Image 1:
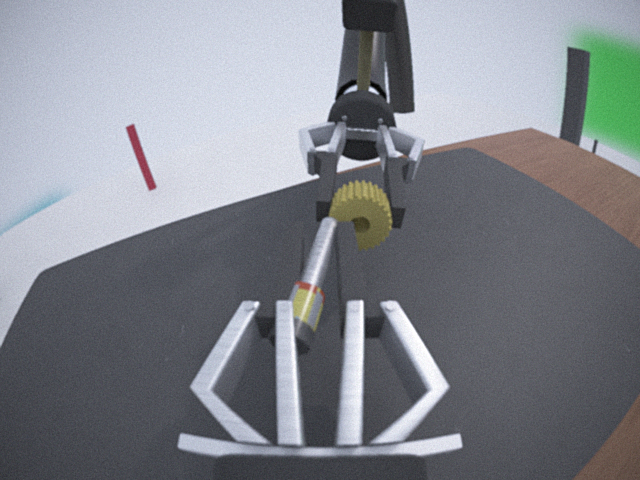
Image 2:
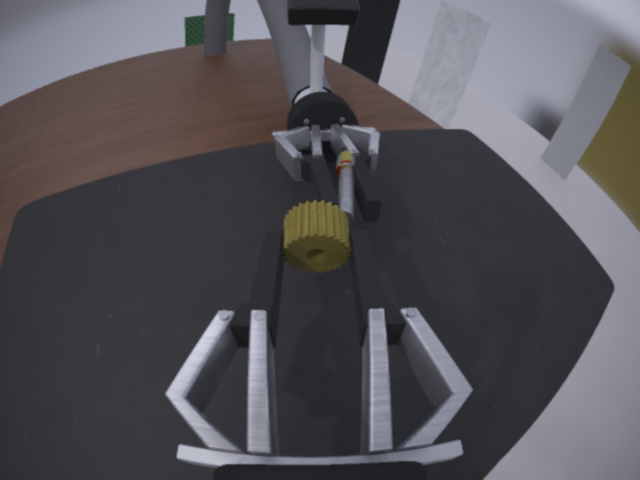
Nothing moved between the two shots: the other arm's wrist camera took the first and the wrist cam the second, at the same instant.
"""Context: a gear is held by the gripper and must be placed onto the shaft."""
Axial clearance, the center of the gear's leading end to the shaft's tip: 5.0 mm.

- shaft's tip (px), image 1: (330, 225)
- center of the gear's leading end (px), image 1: (360, 225)
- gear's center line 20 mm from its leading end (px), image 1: (360, 209)
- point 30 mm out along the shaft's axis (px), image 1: (340, 198)
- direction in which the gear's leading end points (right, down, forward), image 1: [-0.12, 0.55, -0.82]
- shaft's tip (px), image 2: (344, 218)
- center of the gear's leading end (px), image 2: (316, 222)
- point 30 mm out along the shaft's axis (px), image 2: (342, 254)
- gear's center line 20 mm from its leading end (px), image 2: (316, 249)
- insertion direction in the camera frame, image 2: [0.10, -0.71, 0.70]
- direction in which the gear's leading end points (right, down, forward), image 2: [-0.02, -0.80, 0.60]
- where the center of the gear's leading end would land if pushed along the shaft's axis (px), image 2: (317, 217)
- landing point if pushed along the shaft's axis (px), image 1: (358, 230)
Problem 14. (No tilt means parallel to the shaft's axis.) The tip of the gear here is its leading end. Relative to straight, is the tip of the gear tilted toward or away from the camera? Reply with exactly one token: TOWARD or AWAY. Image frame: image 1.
TOWARD
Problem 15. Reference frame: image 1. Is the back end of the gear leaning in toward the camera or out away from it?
away
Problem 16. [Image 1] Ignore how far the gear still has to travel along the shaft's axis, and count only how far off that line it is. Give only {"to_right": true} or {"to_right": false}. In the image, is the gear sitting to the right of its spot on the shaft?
{"to_right": true}
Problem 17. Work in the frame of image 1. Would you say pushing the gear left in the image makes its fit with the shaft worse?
No
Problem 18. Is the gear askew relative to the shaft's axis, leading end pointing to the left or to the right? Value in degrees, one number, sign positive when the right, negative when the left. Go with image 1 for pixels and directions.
6
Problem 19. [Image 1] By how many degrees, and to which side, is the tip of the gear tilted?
6° to the right
